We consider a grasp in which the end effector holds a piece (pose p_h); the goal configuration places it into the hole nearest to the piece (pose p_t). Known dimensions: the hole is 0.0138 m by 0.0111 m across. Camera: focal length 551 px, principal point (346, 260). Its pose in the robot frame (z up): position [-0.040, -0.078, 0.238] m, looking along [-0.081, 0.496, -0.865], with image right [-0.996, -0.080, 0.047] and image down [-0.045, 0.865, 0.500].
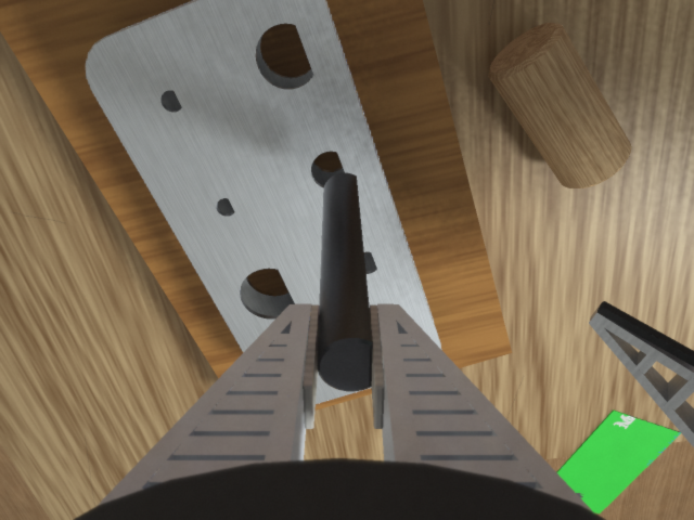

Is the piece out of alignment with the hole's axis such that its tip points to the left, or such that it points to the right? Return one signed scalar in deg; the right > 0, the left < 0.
1.5

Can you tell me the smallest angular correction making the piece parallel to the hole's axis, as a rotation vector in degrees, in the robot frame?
[1, -1, 0]

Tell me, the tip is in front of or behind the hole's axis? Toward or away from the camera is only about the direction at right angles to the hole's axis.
In front

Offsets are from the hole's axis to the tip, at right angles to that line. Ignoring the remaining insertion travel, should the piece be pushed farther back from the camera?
Yes.

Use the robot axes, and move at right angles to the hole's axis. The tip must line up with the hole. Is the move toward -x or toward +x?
+x

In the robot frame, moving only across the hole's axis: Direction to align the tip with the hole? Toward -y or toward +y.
+y

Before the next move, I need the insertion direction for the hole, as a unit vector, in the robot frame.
[0.00, 0.00, -1.00]

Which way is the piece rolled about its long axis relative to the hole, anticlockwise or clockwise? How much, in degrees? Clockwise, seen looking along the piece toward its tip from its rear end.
19.3° clockwise

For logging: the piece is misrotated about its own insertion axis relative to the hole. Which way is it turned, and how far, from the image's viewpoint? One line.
clockwise 19.3 degrees
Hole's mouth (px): (331, 170)
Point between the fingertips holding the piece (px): (344, 323)
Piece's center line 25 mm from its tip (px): (346, 229)
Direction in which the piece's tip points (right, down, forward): [-0.02, -0.51, 0.86]
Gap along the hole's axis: 22 mm
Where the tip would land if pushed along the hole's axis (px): (341, 166)
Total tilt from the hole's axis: 1.6°
